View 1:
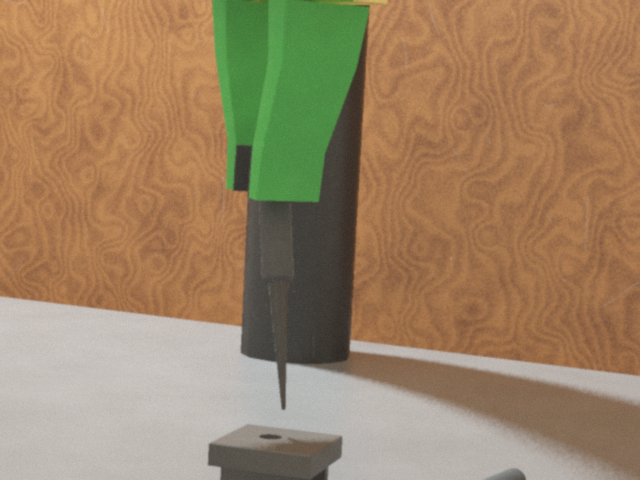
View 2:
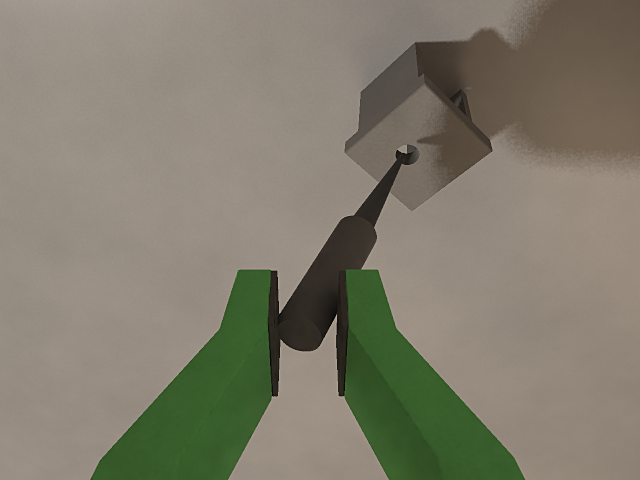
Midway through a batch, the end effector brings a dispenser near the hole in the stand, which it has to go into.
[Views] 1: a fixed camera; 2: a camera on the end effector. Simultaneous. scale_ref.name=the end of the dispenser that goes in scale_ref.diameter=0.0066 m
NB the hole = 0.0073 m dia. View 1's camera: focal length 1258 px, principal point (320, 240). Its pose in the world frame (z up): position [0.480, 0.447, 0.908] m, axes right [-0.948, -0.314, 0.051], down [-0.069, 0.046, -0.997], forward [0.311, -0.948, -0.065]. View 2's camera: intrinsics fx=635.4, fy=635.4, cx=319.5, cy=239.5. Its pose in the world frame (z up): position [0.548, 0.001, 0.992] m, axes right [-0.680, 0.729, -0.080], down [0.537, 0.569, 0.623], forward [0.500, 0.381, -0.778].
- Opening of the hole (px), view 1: (270, 436)
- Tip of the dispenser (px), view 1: (283, 409)
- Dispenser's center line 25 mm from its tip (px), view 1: (280, 331)
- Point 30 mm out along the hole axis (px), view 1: (275, 341)
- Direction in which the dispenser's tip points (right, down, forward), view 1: [0.05, 0.98, -0.22]
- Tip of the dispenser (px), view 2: (403, 154)
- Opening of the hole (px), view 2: (407, 154)
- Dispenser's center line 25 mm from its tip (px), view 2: (377, 197)
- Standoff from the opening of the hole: 8.0 mm
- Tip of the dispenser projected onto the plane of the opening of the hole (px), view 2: (402, 141)
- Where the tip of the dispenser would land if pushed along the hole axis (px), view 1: (282, 434)
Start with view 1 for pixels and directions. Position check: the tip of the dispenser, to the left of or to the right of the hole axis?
Right
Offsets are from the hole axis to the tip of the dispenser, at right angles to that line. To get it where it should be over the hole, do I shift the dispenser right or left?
left
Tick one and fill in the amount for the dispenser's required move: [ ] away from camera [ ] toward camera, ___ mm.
Toward camera, 3.5 mm
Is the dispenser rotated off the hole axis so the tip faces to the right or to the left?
Right
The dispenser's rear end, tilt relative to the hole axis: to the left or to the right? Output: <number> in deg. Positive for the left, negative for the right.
5
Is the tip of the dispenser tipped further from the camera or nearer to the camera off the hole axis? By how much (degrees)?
16° nearer
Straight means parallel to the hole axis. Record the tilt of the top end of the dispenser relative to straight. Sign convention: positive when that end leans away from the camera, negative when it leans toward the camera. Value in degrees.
16°
